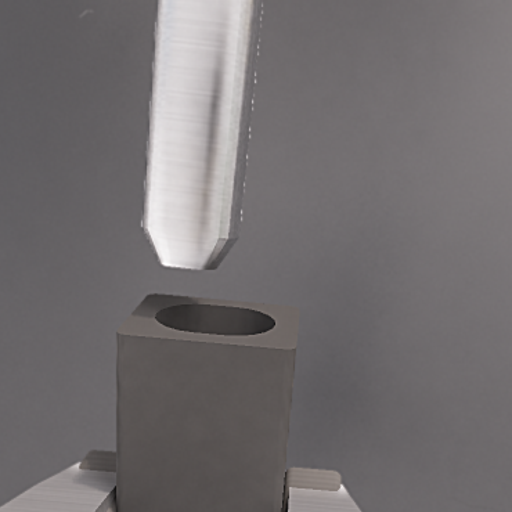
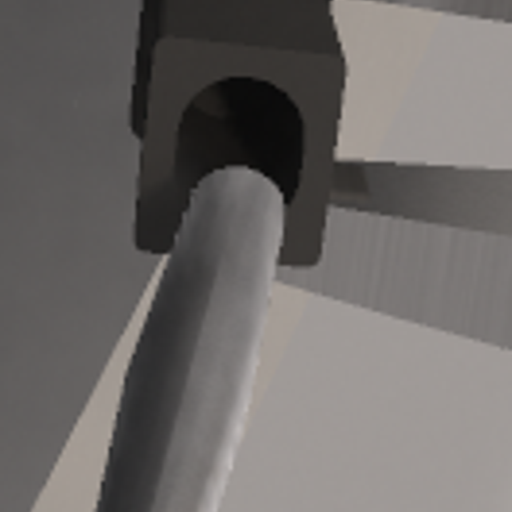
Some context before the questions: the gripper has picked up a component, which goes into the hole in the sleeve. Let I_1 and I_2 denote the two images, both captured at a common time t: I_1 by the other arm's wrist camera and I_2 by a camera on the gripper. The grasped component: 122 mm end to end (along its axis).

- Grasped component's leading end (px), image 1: [187, 265]
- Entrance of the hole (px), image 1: [215, 318]
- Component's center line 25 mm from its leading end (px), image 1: [207, 41]
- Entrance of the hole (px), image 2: [239, 155]
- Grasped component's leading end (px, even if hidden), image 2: [236, 217]
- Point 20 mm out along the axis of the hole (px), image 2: [245, 233]
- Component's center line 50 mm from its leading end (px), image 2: [168, 462]
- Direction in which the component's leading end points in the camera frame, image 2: [0.00, -0.27, 0.96]
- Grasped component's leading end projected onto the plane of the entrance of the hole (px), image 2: [234, 193]
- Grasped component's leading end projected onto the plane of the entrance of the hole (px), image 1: [186, 316]

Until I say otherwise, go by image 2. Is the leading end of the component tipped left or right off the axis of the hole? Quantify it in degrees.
Right, 6°

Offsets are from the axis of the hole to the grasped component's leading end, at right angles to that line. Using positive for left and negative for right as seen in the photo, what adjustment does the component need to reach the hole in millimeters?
-1 mm

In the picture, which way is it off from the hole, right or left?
left

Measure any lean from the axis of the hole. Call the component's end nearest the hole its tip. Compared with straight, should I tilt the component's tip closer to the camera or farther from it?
Closer to the camera.

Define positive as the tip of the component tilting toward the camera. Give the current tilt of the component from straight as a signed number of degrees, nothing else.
-3

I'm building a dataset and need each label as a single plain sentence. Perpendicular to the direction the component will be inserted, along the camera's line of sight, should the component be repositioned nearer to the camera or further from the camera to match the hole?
It should be repositioned nearer to the camera.

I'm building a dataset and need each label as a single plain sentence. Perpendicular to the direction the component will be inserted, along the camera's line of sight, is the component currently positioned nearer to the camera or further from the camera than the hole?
It is positioned further from the camera.

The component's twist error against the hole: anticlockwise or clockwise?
The twist error is clockwise.
